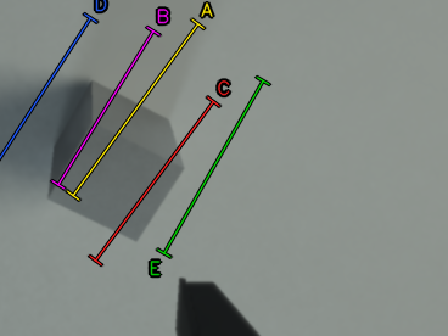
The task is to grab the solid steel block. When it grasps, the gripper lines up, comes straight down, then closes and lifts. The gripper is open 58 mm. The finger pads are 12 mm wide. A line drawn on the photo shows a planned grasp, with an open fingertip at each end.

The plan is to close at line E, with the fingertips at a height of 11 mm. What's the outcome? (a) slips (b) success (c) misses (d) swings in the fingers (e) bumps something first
c
